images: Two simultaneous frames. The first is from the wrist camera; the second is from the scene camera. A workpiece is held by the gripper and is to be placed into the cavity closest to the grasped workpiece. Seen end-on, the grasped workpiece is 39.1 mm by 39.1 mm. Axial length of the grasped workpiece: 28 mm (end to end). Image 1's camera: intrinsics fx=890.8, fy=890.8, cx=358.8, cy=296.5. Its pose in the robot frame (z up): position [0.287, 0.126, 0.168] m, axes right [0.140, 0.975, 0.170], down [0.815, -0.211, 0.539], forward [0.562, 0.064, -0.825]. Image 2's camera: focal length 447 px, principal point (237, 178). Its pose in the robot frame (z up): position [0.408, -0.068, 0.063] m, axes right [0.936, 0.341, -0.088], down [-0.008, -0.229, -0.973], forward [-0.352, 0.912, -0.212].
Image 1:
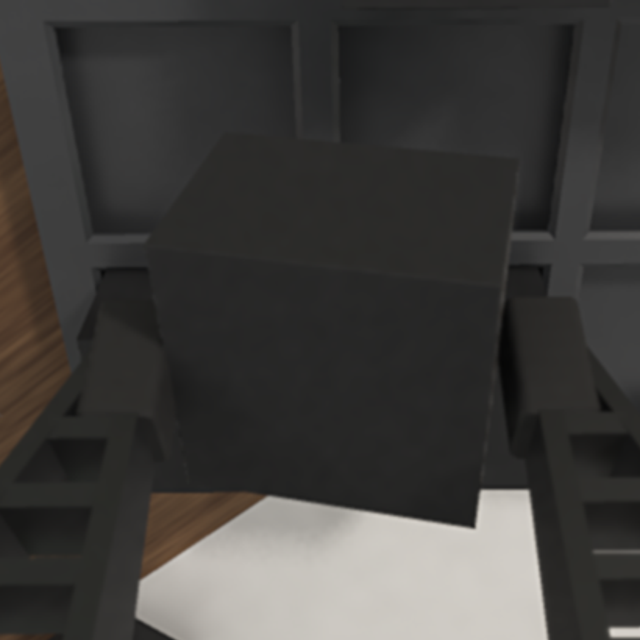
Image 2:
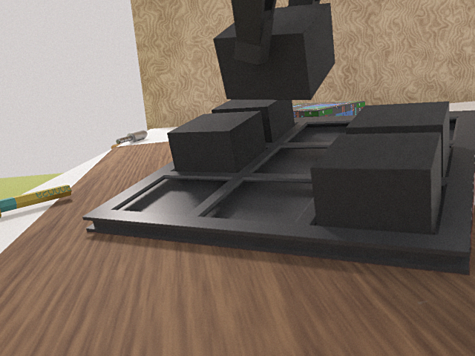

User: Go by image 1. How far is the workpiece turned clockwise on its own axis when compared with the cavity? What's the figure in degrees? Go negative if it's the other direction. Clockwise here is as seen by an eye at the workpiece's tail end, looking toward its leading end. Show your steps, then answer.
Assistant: Across its leading end, its midline runs from (238, 252) to (505, 282)
Matched to the cavity, that would run from (238, 252) to (505, 282)
So it's rolled about 0°
Answer: 0

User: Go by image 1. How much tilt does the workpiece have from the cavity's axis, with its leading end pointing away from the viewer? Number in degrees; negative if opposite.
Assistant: -2

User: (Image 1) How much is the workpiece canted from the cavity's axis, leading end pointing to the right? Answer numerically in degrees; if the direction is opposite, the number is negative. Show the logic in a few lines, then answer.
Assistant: Leading end at (368, 267)
20 mm back along its center line: (337, 357)
If it were straight, that would be at (371, 350)
The difference has a component of 35.7 px to the left
At about 7.96 px/mm, that's 35.7 / 7.96 = 4.5 mm
Its tail end leans asin(4.5 / 20) = 13° that way, so its leading end points to the right
Answer: +13

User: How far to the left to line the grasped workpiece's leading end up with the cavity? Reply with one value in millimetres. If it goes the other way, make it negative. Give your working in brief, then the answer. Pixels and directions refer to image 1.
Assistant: Leading end at (368, 267), cavity at (451, 137)
Gap along the axis ≈ 43.7 mm
Pushed straight in, it lands at (364, 143)
Its miss has a component of 86.8 px to the left
Scale that way ≈ 5.45 px/mm
Offset = 86.8 / 5.45 = 15.9 mm
Answer: -15.9
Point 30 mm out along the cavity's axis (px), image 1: (469, 214)
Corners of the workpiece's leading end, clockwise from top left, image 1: (225, 131), (519, 157), (494, 385), (249, 353)
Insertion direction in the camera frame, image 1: [-0.01, -0.55, 0.84]
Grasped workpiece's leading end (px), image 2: (282, 81)
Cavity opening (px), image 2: (302, 158)
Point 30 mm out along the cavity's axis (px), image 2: (295, 102)
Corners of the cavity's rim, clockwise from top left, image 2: (250, 172), (280, 146), (350, 145), (329, 173)
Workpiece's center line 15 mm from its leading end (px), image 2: (277, 49)
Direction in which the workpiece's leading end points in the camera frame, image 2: [0.19, 0.82, 0.54]
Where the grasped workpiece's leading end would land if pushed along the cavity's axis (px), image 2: (293, 169)
